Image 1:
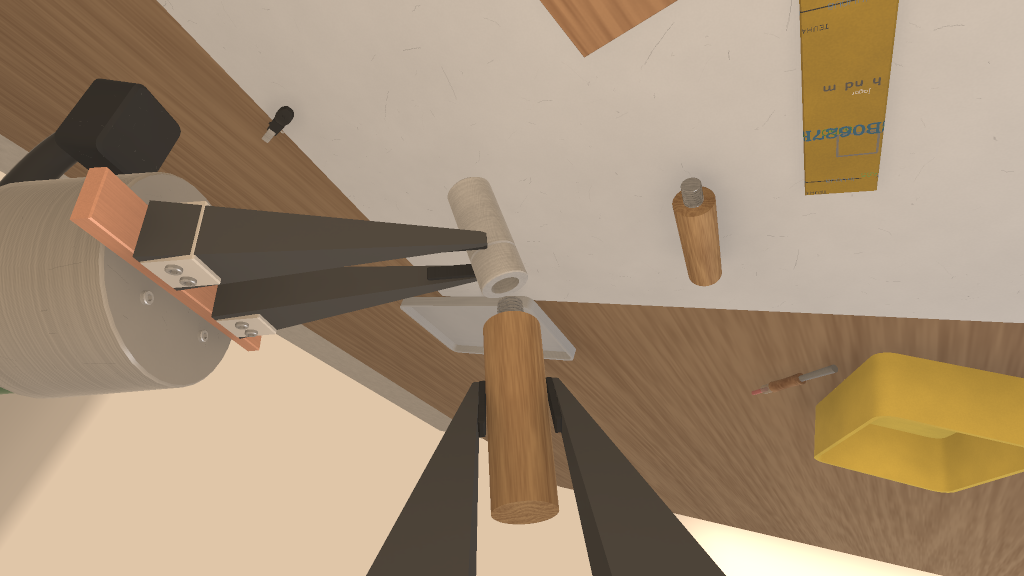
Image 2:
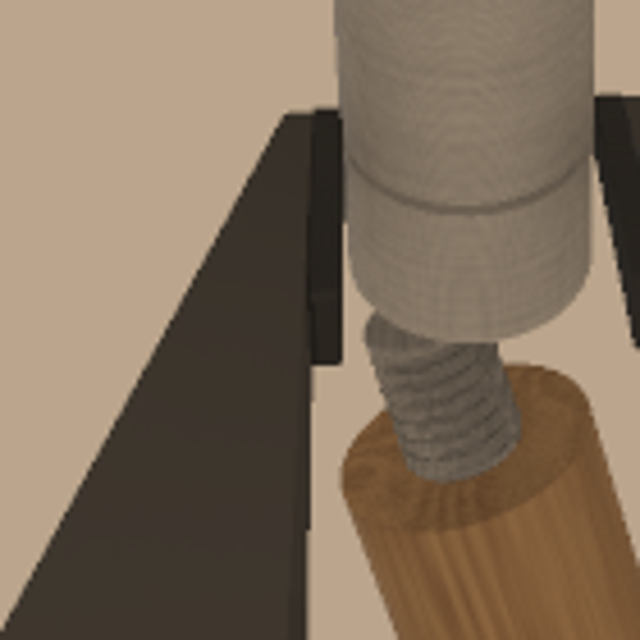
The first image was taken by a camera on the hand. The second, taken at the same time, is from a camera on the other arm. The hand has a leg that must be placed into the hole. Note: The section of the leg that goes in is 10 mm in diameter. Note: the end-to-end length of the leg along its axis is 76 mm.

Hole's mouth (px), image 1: (505, 285)
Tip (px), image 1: (509, 303)
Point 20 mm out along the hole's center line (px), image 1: (523, 331)
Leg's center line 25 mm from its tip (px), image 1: (513, 358)
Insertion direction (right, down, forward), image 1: [-0.33, -0.84, 0.44]
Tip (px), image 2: (420, 314)
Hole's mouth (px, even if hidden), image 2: (470, 254)
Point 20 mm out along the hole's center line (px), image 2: (474, 432)
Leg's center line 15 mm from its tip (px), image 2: (475, 474)
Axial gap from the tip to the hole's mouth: 6 mm
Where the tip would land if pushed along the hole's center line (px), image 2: (418, 259)
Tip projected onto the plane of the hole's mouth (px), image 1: (504, 290)
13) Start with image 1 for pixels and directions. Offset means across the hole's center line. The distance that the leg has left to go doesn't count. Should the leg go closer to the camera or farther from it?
Closer
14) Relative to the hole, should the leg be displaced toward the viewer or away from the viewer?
Toward the viewer
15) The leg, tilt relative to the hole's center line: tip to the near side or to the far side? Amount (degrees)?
Far side, 17°
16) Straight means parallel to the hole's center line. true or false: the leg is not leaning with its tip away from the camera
false
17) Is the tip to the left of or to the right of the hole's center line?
Left
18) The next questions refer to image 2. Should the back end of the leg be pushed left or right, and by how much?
Left, 15°
